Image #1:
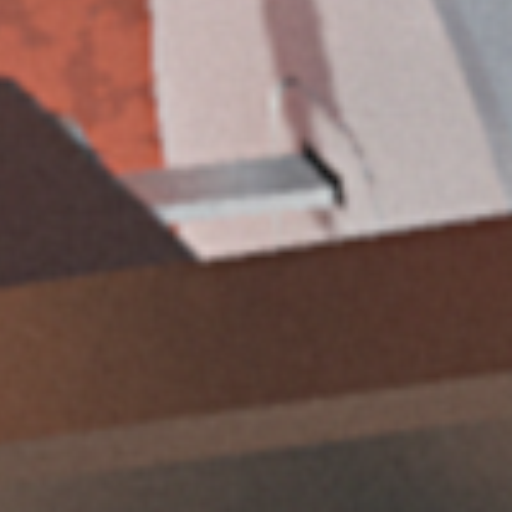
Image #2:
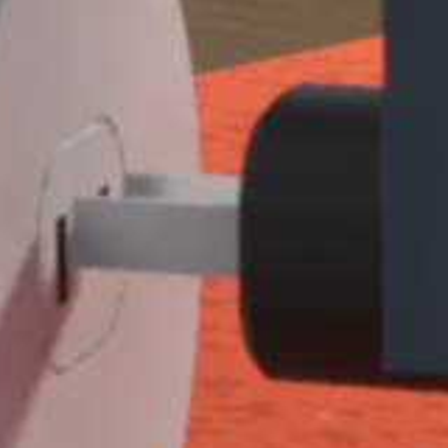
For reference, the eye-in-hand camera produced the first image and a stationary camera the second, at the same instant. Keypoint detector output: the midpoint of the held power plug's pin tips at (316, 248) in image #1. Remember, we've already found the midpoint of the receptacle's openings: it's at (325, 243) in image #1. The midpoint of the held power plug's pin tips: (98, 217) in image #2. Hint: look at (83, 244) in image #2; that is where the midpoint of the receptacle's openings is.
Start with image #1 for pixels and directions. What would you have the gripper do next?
Tilt the held power plug's back end 3° down in the image, pivoting on its tip. Move the held power plug 3 mm away from the camera. Then guide it straight in.
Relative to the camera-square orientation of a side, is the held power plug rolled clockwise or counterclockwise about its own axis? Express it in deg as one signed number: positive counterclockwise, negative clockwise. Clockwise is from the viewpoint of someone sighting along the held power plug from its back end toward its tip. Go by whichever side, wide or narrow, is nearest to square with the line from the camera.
-32
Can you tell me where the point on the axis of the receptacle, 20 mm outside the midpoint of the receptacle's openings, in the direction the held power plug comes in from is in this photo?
(73, 282)
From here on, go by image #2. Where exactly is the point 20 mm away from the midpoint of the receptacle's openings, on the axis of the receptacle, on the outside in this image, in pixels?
(300, 255)
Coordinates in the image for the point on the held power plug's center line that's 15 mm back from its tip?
(258, 228)
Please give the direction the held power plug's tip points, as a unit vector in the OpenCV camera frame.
[-0.98, -0.06, 0.19]
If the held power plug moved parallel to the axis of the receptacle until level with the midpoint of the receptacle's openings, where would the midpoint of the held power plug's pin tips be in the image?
(78, 216)
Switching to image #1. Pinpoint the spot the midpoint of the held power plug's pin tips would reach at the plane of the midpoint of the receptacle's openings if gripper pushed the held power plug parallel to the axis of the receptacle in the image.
(340, 244)
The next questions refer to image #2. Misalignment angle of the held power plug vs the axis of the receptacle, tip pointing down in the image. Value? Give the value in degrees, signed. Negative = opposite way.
-1
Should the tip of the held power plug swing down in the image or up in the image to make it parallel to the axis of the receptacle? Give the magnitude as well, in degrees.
Down, 1°
